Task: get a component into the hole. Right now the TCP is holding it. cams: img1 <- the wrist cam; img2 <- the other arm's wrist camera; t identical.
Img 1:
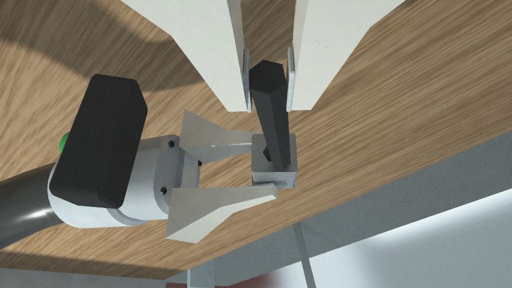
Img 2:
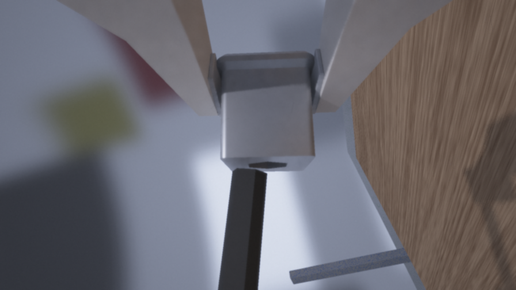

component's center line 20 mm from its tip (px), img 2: [242, 238]
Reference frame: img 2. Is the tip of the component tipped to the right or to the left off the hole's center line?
right
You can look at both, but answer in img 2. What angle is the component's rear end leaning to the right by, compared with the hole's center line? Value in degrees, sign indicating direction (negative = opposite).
-6
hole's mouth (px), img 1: [273, 152]
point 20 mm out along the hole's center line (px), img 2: [269, 234]
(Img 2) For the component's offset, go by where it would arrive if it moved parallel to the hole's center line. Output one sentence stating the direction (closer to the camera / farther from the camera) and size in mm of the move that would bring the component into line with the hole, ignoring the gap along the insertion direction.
Move it 4.2 mm closer to the camera.
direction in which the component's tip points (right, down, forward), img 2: [0.09, -0.95, 0.30]
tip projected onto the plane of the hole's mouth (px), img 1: [281, 161]
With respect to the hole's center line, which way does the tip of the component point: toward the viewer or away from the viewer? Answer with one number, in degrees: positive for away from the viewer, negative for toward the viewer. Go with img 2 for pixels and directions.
4
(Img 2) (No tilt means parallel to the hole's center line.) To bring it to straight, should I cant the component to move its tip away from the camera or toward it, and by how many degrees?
Tip toward the camera, 4°
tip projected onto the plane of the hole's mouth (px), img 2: [249, 167]
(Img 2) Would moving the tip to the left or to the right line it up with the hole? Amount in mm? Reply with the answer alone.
5.6 mm right
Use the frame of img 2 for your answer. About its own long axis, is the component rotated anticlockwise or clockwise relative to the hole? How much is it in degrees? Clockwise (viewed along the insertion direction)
22° clockwise
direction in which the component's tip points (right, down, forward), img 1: [0.15, 0.32, 0.93]
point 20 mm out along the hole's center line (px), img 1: [274, 136]
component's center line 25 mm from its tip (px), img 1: [278, 145]
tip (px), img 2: [249, 172]
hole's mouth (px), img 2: [267, 165]
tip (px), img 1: [281, 160]
